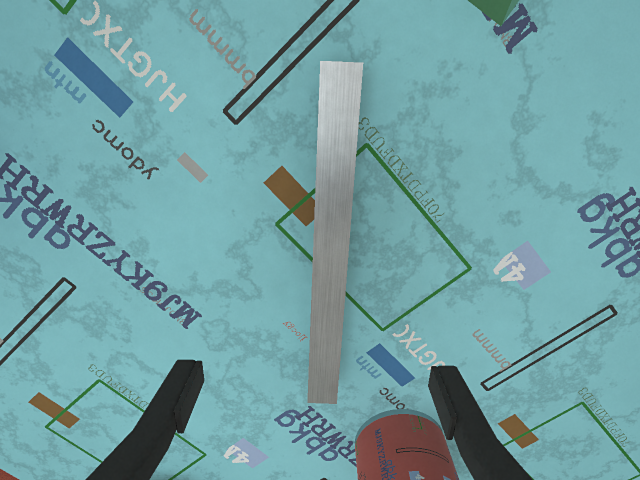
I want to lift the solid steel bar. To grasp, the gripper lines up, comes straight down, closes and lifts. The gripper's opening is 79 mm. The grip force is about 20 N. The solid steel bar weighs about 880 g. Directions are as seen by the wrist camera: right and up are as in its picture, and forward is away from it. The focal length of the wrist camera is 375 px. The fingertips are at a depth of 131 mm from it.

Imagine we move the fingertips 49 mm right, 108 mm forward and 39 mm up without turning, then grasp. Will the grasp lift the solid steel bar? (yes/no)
no

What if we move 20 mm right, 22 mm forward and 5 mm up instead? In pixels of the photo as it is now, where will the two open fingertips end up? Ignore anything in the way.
(269, 338) and (462, 343)

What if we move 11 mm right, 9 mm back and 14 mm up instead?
(228, 336) and (469, 341)

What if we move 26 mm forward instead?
(223, 348) and (411, 352)

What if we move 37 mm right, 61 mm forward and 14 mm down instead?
(312, 357) and (466, 360)
